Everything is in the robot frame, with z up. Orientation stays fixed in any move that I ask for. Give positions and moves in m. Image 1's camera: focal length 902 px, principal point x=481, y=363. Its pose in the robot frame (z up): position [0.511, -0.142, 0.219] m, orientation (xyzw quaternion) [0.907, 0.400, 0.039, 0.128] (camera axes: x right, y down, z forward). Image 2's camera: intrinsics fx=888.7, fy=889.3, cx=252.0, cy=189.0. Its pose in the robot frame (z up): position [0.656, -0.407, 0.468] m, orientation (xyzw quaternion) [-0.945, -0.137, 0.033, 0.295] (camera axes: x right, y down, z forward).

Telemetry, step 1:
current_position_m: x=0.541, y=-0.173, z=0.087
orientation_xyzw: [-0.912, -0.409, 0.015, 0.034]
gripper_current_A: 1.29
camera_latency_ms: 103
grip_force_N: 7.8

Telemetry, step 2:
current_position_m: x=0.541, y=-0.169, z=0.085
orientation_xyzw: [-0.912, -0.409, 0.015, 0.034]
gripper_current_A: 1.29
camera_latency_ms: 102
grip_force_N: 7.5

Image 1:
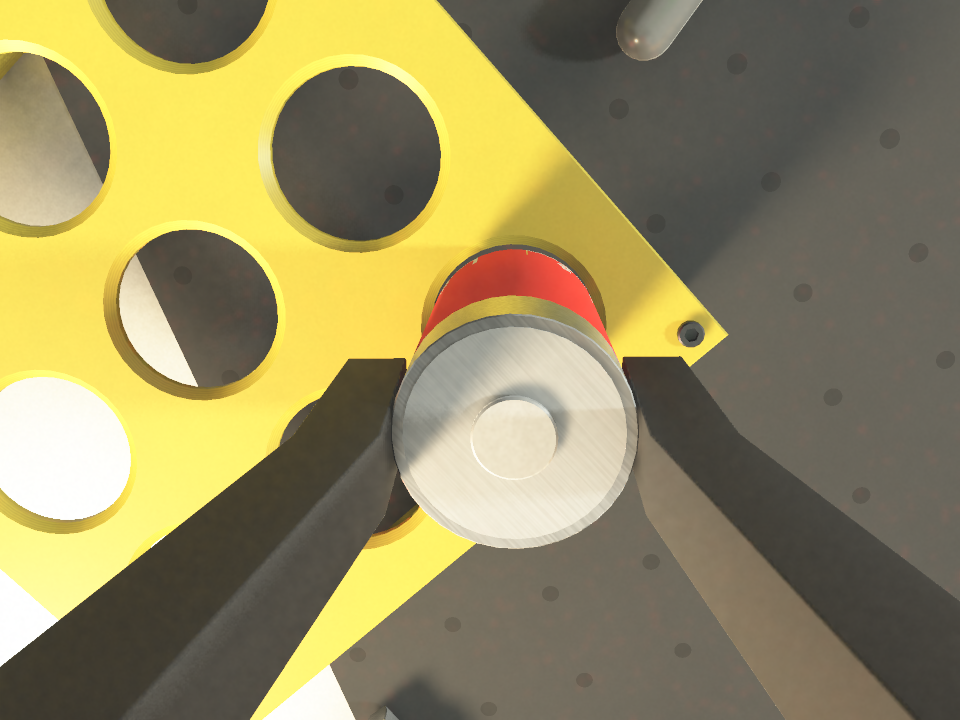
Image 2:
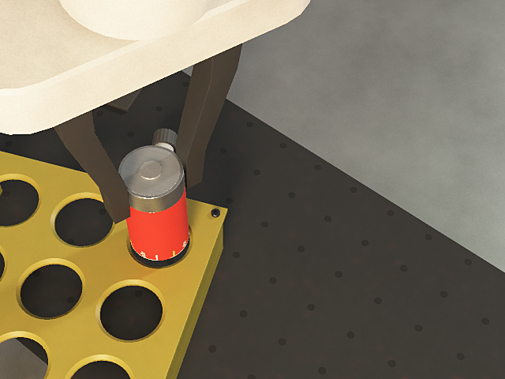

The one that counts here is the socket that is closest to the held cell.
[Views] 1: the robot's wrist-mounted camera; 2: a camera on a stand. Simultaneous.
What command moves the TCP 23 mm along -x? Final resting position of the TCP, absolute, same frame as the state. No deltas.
x=0.518, y=-0.169, z=0.085
